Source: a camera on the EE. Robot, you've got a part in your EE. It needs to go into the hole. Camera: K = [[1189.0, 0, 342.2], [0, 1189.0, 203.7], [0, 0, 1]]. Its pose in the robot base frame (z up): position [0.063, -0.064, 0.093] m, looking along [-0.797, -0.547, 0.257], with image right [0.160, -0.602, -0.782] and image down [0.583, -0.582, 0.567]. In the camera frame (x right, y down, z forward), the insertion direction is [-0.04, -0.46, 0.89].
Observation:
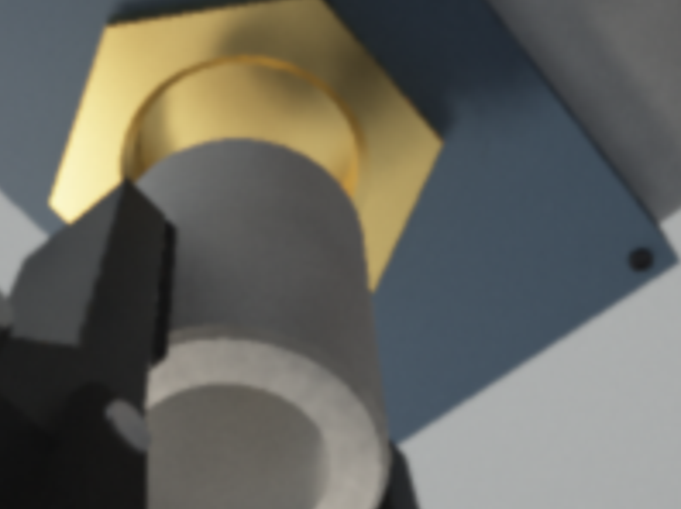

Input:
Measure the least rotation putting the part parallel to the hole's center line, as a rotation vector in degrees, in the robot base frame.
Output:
[0, 0, 0]
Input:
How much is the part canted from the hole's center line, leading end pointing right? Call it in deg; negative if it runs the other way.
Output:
0.0
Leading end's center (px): [240, 251]
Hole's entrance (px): [245, 174]
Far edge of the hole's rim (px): [239, 271]
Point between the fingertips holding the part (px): [225, 364]
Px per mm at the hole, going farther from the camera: 5.4
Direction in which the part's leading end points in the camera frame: [-0.04, -0.46, 0.89]
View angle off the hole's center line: 26.2°
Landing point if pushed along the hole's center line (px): [245, 173]
